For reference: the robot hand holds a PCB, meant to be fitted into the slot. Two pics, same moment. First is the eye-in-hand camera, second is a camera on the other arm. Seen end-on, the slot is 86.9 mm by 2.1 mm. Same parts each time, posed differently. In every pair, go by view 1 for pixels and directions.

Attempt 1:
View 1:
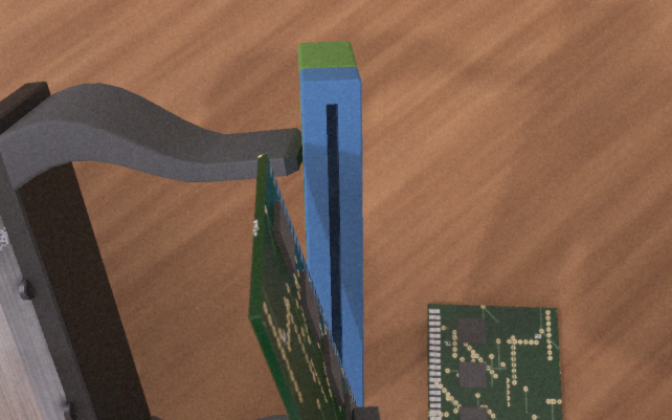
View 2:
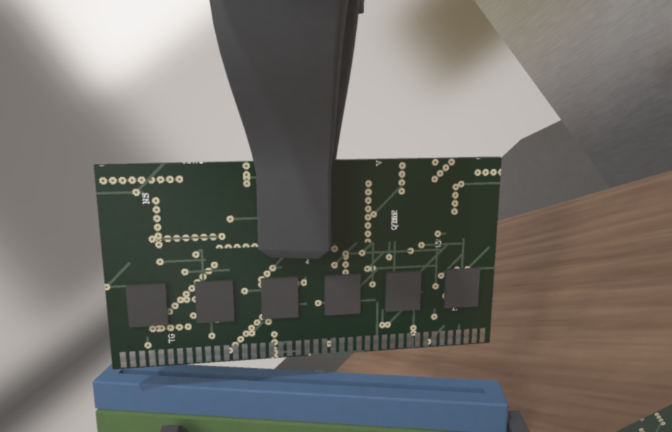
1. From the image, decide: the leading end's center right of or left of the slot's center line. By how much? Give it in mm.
Left, 1.8 mm

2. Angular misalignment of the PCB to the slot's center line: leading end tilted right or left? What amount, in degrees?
0°

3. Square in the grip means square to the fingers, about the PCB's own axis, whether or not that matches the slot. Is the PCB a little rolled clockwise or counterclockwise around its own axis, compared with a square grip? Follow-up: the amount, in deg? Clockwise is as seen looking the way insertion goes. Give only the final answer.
Counterclockwise, 15°

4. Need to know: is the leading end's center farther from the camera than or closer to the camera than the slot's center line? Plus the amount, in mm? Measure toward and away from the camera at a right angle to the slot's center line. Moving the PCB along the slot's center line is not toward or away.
Farther, 3.8 mm

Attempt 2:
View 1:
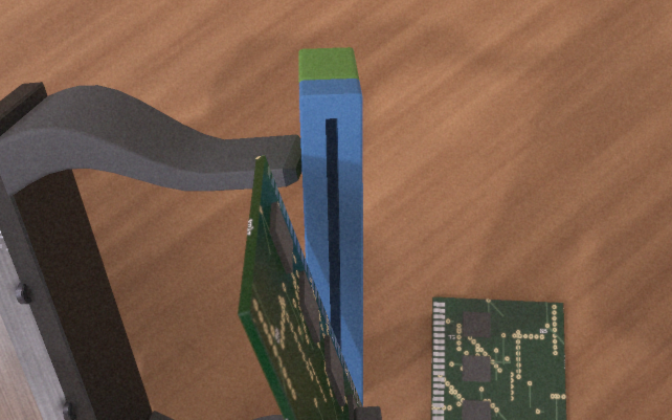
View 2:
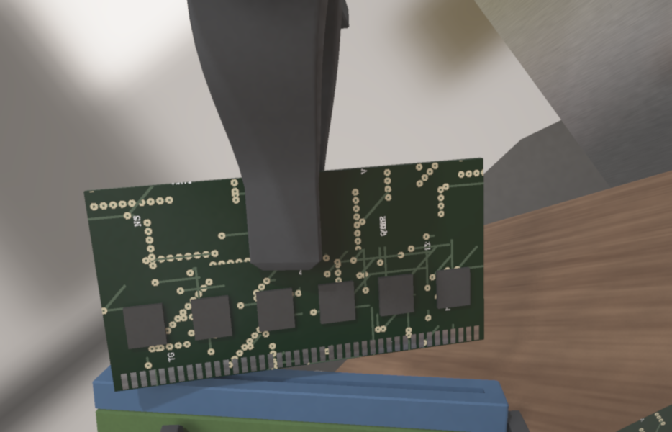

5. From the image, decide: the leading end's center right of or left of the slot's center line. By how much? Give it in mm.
Left, 0.4 mm

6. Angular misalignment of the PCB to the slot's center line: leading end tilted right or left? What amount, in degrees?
0°

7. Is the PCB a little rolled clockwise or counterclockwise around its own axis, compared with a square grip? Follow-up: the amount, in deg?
Counterclockwise, 16°

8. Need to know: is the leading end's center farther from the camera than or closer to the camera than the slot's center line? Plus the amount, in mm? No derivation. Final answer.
Farther, 3.4 mm

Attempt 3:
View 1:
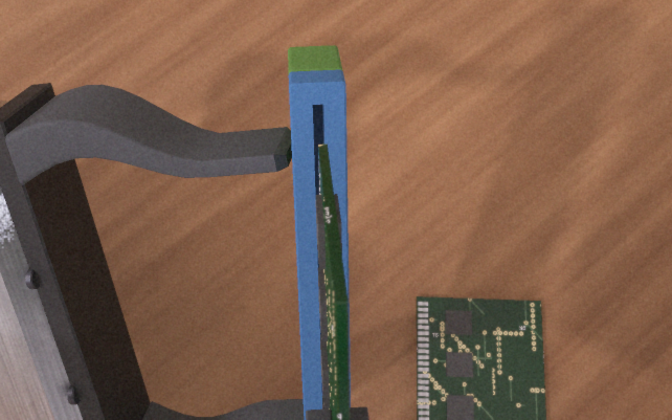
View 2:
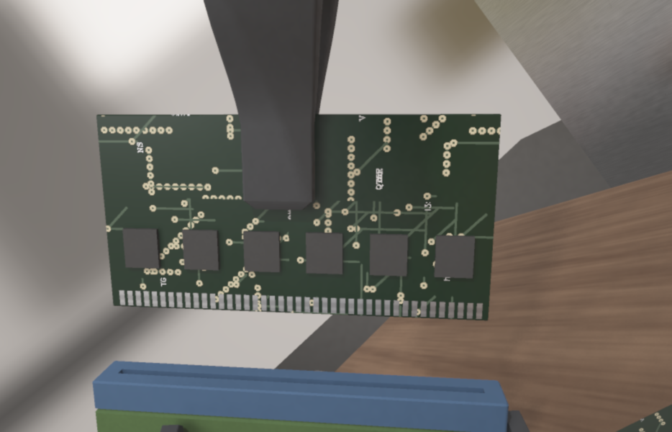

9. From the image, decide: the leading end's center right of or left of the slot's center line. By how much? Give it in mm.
0.0 mm

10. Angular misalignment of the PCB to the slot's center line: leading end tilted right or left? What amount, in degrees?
0°

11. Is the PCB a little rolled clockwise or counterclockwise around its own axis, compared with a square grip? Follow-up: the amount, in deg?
0°

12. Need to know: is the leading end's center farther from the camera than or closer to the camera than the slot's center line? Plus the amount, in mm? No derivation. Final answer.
0.0 mm

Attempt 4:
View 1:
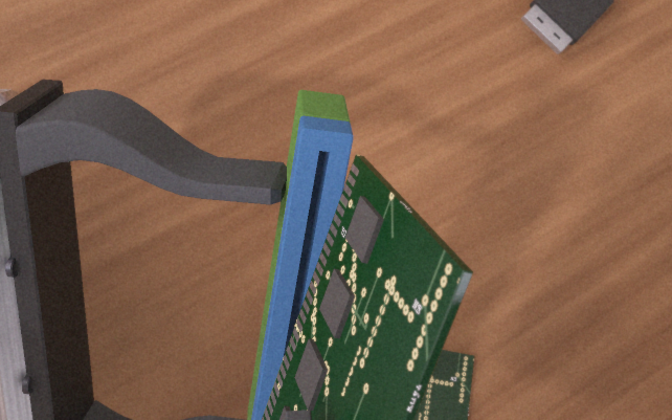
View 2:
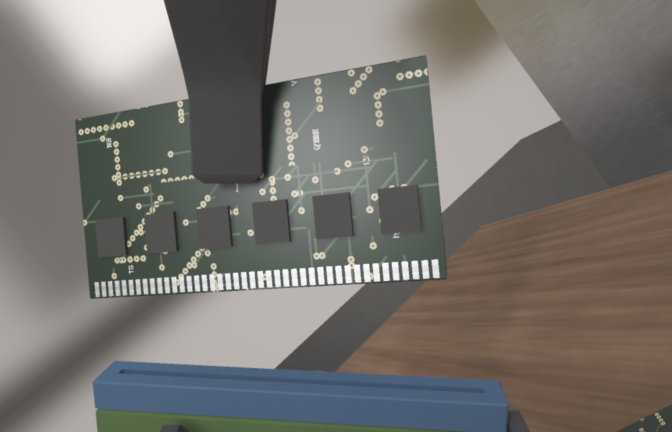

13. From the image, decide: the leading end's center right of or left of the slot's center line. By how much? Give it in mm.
Left, 1.7 mm

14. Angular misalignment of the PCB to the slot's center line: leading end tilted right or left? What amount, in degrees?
Left, 13°

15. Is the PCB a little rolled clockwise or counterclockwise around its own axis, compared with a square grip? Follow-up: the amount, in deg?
Clockwise, 21°

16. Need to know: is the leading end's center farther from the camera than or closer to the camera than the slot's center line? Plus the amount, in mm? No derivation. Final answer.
Closer, 9.7 mm

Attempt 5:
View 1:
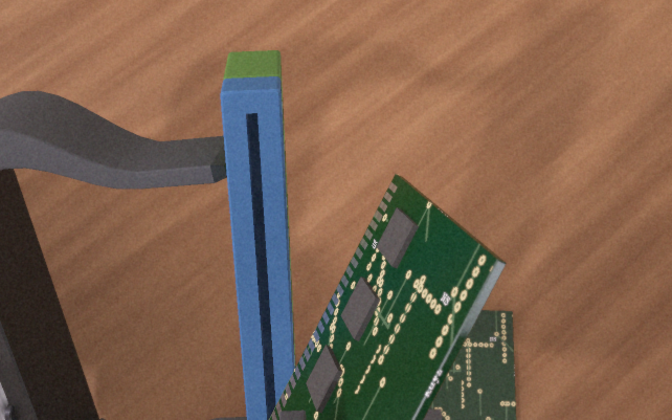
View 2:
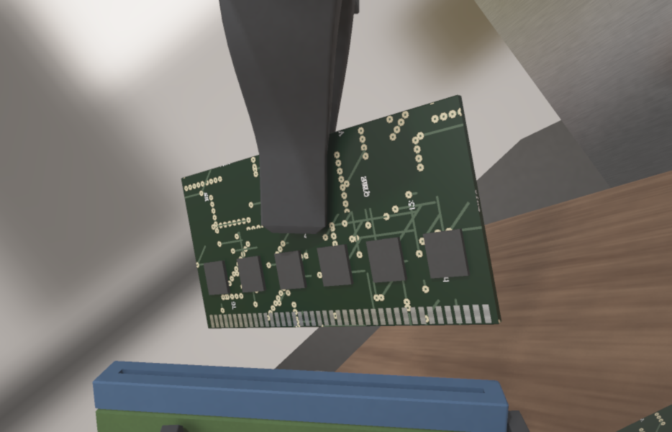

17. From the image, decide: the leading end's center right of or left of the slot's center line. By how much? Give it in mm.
Right, 6.5 mm

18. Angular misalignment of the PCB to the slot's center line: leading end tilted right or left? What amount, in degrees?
Left, 10°

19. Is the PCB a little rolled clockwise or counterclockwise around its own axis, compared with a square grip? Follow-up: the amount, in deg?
Clockwise, 30°

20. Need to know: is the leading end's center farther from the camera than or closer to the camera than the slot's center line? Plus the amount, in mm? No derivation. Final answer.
Farther, 6.3 mm
